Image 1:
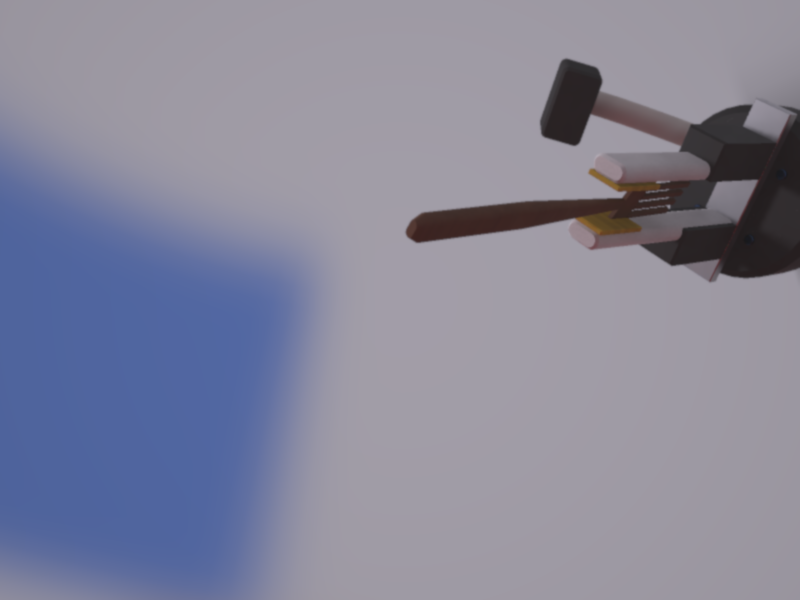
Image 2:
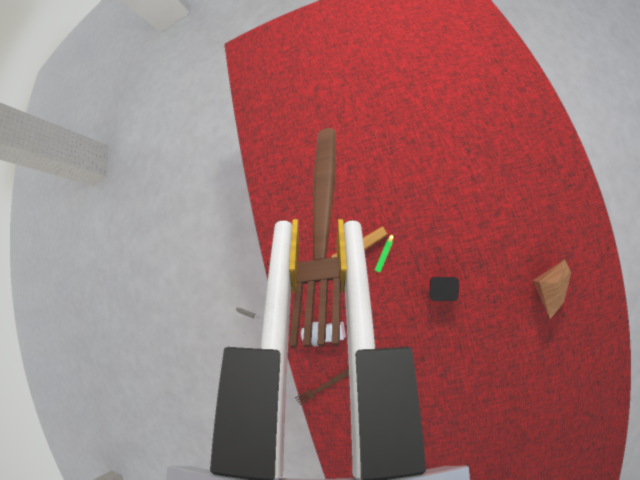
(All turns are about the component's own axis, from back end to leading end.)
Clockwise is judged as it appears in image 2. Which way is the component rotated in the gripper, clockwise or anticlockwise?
anticlockwise

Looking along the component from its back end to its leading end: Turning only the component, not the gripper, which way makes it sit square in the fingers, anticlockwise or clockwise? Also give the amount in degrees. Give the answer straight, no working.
18 degrees clockwise

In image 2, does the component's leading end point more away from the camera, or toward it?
away

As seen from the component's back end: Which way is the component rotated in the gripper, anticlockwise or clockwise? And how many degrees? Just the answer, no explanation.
18 degrees anticlockwise

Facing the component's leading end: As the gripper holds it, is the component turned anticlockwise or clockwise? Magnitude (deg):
18 degrees clockwise
